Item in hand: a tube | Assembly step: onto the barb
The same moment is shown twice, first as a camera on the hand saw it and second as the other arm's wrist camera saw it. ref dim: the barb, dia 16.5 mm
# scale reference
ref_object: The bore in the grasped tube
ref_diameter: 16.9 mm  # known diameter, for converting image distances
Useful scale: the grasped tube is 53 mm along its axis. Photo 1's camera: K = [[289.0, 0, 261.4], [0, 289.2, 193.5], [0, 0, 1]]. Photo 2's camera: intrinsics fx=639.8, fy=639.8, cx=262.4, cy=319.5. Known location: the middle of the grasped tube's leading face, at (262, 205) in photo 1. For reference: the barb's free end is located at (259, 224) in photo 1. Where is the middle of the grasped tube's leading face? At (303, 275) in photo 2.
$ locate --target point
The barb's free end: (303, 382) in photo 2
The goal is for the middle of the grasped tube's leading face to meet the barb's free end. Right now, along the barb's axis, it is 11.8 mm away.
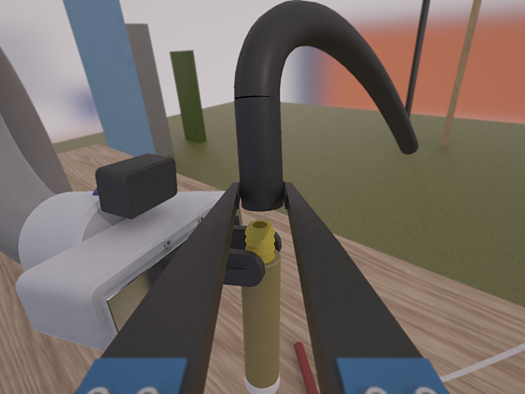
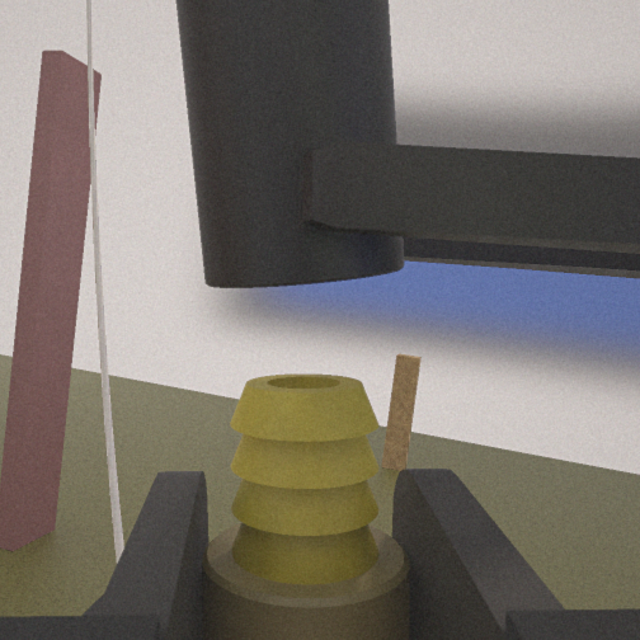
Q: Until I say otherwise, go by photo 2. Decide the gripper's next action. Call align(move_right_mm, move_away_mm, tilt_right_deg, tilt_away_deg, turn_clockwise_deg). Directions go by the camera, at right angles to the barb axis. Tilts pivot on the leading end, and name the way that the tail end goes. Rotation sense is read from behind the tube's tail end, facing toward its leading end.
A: align(0.0, -1.8, 4, 5, 0)

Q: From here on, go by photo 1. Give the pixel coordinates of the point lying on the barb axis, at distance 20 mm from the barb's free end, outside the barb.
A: (259, 190)

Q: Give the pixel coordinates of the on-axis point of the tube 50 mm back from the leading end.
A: (257, 105)

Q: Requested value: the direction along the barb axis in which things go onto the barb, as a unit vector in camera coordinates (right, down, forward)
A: [0.01, 0.94, 0.35]

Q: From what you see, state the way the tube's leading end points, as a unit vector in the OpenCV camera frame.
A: [0.05, 0.97, 0.25]

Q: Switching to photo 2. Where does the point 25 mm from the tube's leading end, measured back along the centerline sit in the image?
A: (284, 43)

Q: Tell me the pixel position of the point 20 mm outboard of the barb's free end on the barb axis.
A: (303, 200)

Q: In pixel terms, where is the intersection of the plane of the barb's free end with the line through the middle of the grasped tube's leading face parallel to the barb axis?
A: (304, 379)

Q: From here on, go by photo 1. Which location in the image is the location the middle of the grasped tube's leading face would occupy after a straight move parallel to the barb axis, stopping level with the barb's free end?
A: (262, 225)

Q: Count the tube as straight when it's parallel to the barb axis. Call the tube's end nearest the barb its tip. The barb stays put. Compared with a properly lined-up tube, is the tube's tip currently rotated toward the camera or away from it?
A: The tip is rotated 6° toward the camera.

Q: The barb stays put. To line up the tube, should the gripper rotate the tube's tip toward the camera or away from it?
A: Rotate the tip 6° away from the camera.
